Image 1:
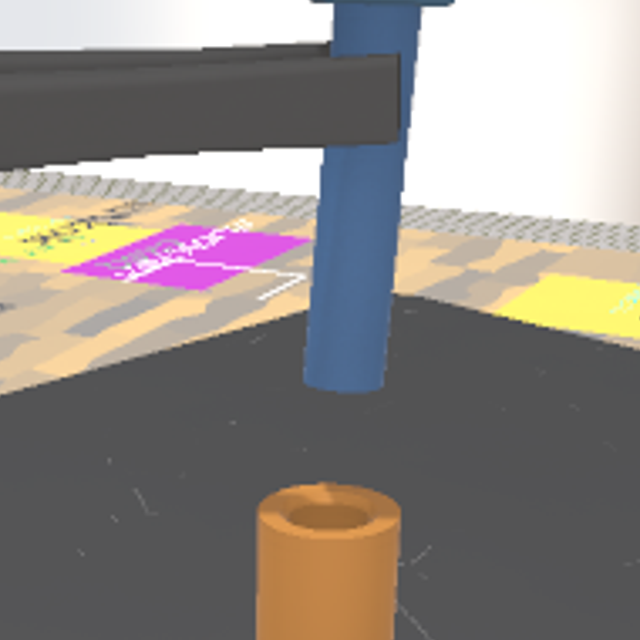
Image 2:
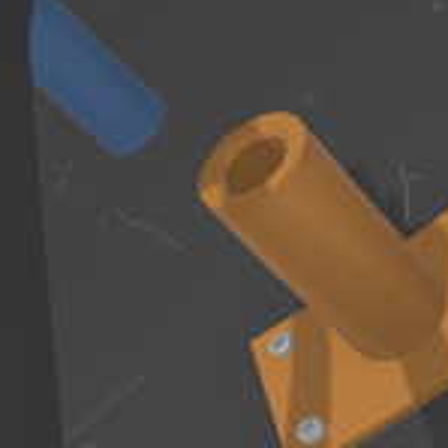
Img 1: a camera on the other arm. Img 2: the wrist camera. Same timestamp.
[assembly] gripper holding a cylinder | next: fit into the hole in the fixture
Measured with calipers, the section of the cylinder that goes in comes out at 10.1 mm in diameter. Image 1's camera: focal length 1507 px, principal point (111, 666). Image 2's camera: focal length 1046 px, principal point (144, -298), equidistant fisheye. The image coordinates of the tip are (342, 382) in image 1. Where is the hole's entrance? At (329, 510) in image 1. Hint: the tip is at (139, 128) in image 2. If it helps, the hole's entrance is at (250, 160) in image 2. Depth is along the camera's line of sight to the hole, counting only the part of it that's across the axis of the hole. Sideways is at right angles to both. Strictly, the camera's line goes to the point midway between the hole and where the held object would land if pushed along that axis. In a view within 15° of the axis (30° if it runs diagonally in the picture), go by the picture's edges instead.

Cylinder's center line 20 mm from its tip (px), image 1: (358, 219)
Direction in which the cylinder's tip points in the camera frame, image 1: [-0.03, 0.91, 0.40]
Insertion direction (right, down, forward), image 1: [0.04, 0.88, 0.48]
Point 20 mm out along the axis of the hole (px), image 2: (167, 67)
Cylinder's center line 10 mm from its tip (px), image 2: (89, 82)
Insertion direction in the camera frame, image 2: [0.59, 0.79, 0.19]
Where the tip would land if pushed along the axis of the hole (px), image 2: (195, 187)
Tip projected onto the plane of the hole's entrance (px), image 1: (338, 482)
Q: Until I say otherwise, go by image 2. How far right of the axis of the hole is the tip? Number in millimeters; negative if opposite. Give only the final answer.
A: -8.5
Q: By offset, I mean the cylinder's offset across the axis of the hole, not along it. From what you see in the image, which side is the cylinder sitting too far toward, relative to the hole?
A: The left
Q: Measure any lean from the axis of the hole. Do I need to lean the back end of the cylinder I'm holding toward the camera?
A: Yes.
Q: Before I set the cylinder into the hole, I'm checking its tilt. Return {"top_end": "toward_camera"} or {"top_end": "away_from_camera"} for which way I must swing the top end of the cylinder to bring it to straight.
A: {"top_end": "toward_camera"}
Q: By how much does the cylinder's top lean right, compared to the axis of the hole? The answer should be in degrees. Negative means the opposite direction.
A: -4
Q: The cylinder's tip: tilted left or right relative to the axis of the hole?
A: Right
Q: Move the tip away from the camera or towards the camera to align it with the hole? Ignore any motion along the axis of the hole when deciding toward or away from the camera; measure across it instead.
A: Towards
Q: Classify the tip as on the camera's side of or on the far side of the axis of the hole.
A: Far side
